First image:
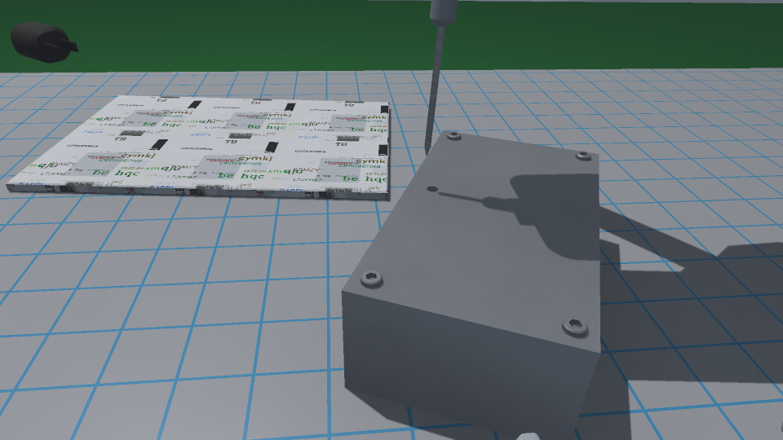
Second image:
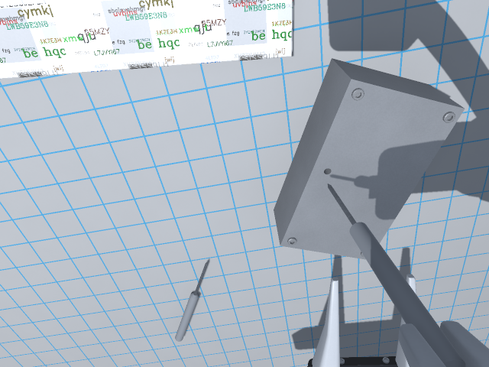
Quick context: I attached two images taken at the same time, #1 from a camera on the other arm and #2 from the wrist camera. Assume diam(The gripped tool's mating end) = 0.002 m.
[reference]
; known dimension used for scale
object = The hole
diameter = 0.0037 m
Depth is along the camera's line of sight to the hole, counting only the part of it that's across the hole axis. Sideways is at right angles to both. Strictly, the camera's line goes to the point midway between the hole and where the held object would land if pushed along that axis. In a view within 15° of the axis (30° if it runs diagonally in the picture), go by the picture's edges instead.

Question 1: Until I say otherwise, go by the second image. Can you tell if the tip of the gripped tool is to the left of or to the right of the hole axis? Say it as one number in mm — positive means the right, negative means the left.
-2.3
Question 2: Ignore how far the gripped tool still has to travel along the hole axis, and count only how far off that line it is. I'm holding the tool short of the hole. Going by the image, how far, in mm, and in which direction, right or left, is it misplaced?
2.3 mm, left
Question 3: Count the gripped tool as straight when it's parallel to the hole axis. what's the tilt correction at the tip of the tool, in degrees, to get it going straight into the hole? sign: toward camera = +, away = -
+5.0°
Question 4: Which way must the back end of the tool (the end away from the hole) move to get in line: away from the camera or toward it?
Away from the camera
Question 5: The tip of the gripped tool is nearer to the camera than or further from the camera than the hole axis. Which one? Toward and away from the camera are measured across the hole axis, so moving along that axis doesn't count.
Nearer
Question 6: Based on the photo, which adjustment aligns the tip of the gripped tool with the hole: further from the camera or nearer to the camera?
Further
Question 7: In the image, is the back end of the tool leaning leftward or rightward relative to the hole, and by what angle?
Rightward, 5.6°
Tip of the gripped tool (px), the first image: (426, 155)
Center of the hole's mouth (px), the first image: (432, 189)
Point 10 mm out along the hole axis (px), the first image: (434, 160)
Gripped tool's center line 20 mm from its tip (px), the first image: (434, 89)
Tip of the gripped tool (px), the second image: (327, 183)
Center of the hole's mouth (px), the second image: (327, 171)
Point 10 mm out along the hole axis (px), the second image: (332, 182)
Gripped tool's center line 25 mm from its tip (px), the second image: (345, 210)
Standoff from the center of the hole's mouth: 11.4 mm
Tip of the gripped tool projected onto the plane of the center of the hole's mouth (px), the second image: (322, 171)
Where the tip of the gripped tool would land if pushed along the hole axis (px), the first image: (424, 188)
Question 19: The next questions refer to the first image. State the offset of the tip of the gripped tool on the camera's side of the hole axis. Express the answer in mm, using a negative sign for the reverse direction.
0.0
